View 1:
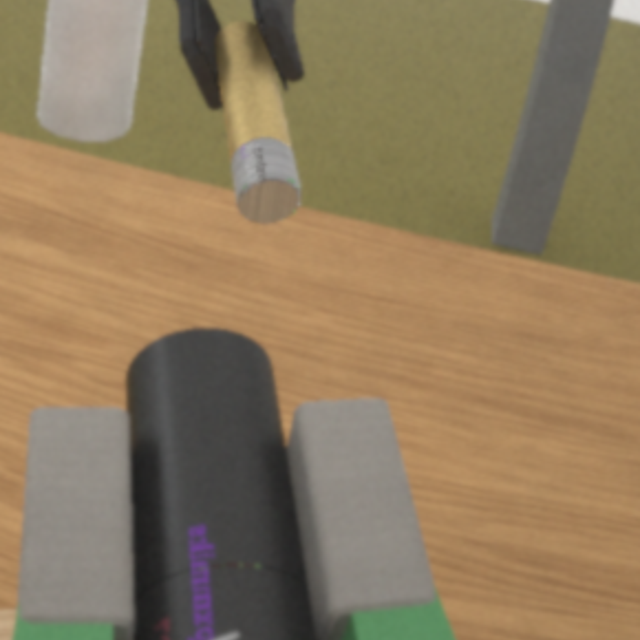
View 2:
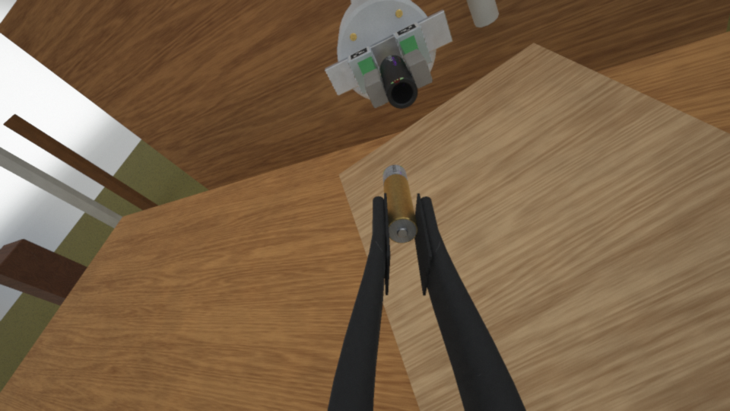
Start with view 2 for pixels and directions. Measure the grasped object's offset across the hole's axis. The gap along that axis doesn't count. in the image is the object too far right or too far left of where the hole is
too far left
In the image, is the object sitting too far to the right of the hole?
No
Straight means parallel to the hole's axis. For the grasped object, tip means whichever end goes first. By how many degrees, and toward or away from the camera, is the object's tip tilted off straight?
7 degrees, away from the camera.
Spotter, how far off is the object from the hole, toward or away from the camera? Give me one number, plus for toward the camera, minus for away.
-16 mm
